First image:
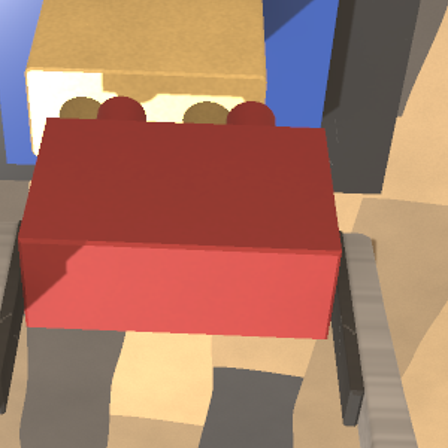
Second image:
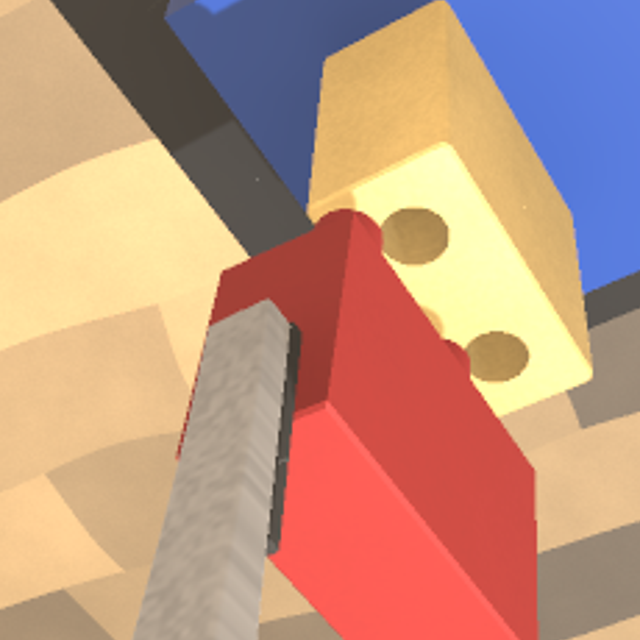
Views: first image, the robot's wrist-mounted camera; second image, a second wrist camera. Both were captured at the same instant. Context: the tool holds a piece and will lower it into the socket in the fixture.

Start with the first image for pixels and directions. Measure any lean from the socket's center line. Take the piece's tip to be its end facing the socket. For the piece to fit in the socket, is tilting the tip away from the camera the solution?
No
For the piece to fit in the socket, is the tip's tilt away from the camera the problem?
Yes
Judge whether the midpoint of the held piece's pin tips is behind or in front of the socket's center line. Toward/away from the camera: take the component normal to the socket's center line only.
In front
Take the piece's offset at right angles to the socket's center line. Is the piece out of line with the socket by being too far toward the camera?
Yes
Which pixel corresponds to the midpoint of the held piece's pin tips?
[186, 116]
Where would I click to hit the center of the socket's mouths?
[145, 118]
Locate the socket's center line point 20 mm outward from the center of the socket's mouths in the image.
[137, 205]
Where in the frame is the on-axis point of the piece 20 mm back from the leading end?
[182, 201]
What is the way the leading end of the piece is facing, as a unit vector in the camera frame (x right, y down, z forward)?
[0.04, -0.61, 0.79]
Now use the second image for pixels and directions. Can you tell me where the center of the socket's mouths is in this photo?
[456, 299]
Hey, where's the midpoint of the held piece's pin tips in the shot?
[394, 299]
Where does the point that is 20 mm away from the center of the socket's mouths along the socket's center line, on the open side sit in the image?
[459, 422]
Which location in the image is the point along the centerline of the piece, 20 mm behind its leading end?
[381, 431]
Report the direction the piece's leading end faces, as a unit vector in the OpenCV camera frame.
[0.07, -0.69, 0.72]
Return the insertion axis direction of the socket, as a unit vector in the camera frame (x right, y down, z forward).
[0.03, -0.67, 0.74]
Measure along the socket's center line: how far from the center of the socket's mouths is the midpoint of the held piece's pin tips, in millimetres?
5 mm
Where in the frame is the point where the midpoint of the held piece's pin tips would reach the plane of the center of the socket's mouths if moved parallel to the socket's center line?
[395, 273]
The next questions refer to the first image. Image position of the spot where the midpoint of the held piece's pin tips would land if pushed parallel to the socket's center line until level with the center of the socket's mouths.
[187, 98]
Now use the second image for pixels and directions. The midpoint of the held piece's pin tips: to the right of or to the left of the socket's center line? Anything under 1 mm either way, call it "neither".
Left
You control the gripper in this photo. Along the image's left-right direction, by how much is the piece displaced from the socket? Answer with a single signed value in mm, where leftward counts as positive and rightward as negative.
+7 mm
